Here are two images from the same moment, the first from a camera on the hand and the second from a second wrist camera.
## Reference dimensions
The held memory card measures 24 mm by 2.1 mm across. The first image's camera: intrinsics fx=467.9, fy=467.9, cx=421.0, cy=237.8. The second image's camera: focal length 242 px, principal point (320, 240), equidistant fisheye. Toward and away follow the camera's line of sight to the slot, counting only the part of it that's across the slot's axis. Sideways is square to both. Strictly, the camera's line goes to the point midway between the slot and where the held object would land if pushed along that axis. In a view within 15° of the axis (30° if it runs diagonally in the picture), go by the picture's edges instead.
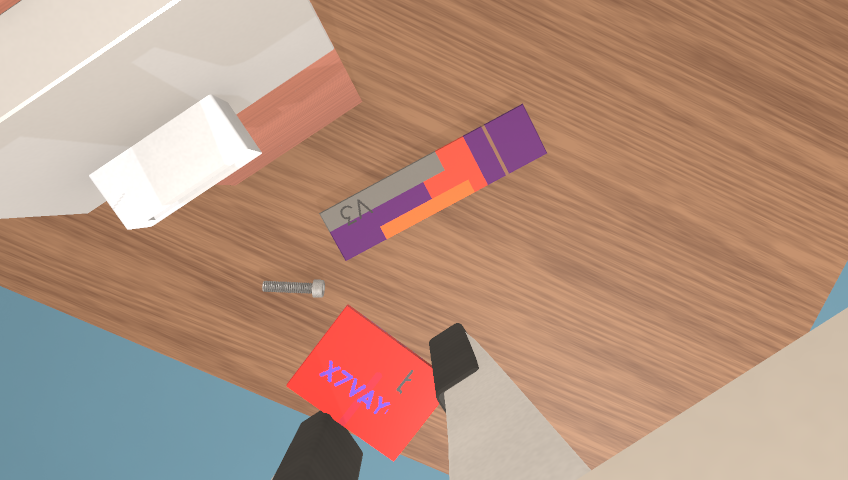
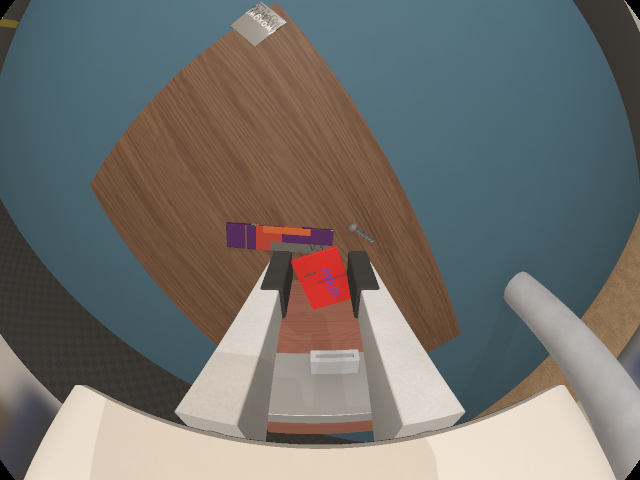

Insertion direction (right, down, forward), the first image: [-0.54, -0.83, -0.09]
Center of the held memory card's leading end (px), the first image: (316, 344)
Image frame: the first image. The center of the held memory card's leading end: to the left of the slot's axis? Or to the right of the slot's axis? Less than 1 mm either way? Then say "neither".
Right
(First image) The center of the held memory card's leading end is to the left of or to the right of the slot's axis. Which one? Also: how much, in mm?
2.1 mm right
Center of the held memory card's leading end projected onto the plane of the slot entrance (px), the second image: (331, 355)
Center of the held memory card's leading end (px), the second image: (333, 302)
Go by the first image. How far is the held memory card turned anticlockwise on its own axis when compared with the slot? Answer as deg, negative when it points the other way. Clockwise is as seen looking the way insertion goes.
-1
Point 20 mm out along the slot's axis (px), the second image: (336, 335)
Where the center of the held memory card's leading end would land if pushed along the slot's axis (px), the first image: (205, 184)
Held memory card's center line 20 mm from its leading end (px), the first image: (384, 393)
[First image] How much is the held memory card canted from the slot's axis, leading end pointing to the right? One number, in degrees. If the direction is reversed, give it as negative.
-19
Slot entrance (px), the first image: (197, 189)
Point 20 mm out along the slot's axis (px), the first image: (248, 262)
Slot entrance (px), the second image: (334, 355)
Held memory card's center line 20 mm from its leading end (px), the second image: (321, 273)
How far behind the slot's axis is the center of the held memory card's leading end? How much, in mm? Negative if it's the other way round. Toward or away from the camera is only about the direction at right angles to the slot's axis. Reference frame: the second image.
0.0
